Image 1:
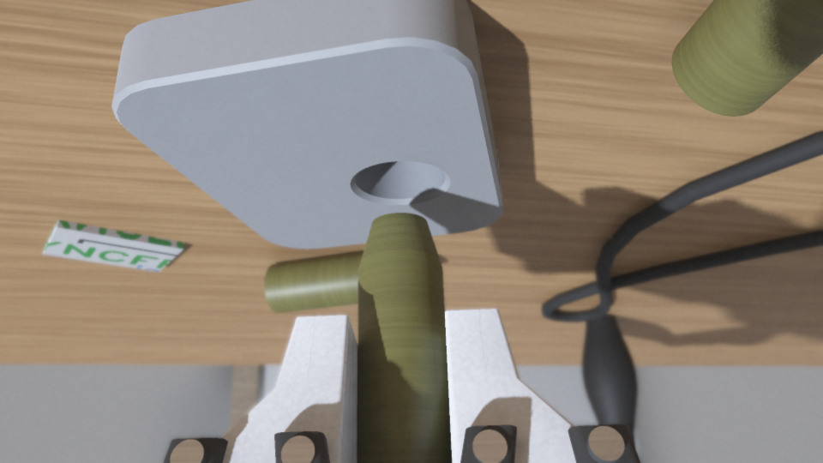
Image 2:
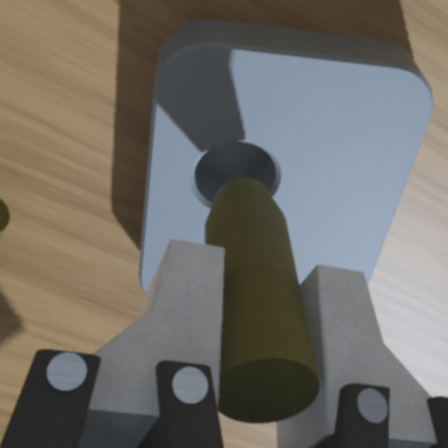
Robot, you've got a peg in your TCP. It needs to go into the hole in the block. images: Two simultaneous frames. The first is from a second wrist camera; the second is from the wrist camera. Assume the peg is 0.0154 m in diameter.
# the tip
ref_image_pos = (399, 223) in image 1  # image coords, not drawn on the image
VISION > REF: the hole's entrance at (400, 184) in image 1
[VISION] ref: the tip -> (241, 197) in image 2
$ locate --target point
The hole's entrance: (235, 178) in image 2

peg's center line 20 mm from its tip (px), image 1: (401, 328)
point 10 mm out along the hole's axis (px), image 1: (401, 233)
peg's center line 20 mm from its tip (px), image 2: (250, 270)
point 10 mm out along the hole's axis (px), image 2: (239, 208)
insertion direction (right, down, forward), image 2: [-0.10, -0.57, 0.81]
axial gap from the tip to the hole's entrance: 7.6 mm
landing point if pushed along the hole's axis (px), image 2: (239, 175)
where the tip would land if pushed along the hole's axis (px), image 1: (398, 187)
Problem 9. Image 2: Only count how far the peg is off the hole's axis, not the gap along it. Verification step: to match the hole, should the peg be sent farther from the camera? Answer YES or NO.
YES
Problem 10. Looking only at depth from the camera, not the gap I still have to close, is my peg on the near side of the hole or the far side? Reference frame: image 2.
It's on the near side.
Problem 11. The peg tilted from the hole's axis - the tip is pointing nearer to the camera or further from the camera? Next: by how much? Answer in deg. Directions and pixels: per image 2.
0.7° nearer
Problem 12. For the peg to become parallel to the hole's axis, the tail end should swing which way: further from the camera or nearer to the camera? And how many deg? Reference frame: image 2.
0.7° nearer
